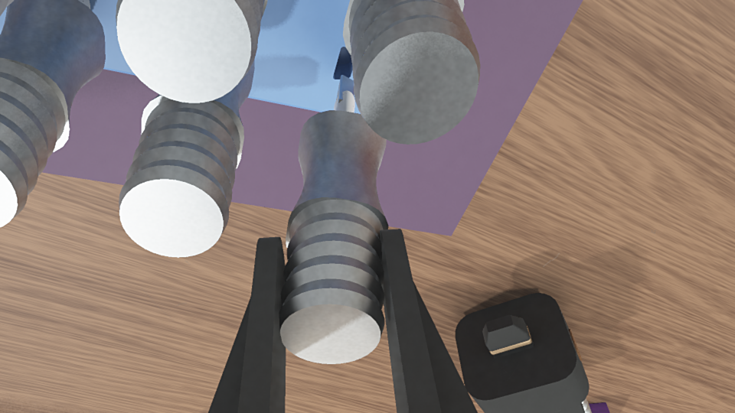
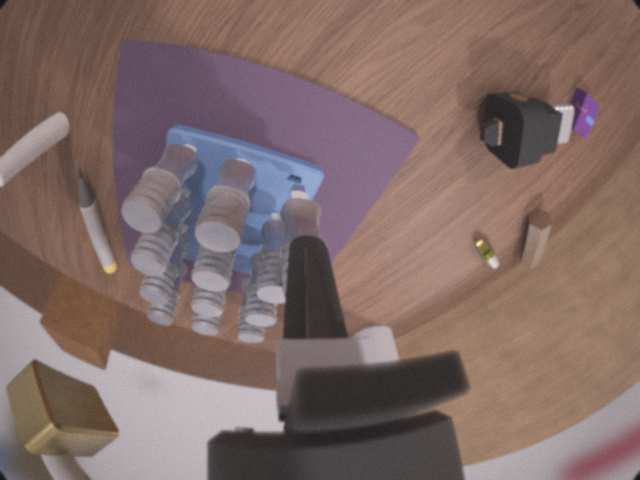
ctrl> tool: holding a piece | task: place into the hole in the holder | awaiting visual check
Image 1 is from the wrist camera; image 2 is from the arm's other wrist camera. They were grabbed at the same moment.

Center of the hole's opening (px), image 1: (345,64)
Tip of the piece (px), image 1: (345,90)
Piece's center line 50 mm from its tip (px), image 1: (336,236)
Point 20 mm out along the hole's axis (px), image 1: (347,107)
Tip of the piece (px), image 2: (298,186)
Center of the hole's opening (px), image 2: (294,178)
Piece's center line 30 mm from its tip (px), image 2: (301,221)
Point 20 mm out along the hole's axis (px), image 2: (294,196)
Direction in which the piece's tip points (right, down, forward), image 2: [-0.11, -0.76, 0.65]
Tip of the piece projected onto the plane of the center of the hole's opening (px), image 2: (298,179)
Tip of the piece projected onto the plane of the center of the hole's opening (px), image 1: (344,72)

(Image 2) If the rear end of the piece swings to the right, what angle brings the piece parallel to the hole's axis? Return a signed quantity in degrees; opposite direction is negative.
-1.1

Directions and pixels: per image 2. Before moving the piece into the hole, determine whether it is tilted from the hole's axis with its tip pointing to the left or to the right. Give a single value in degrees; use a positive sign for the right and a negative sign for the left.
-1.1

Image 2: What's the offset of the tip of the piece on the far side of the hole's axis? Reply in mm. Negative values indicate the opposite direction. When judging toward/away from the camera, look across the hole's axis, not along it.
+0.6

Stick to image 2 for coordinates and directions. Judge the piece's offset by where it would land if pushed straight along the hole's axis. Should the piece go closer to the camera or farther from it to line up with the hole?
Closer

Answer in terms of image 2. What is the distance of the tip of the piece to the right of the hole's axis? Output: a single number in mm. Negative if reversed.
+2.3

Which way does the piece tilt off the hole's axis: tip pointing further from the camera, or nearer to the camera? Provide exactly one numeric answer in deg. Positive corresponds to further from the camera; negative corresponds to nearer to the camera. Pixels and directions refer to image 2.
-4.1
